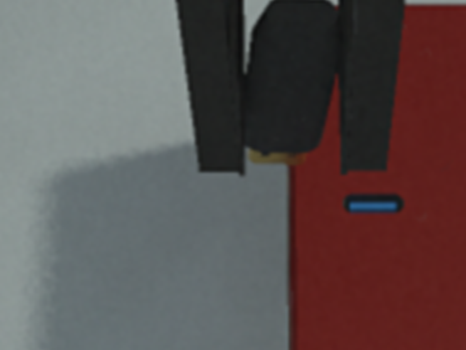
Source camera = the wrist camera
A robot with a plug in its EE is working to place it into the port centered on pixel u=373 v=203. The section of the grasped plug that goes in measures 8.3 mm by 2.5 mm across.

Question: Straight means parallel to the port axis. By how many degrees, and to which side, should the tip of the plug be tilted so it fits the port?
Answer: 4° to the right

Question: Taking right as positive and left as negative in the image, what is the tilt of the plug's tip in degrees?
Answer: -4°

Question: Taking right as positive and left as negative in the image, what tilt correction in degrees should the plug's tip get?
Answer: 4°

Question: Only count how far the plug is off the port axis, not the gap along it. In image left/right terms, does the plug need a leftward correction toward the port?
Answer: No

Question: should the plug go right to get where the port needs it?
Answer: yes

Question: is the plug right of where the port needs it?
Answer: no

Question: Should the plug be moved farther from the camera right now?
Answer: No

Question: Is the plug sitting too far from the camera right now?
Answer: Yes
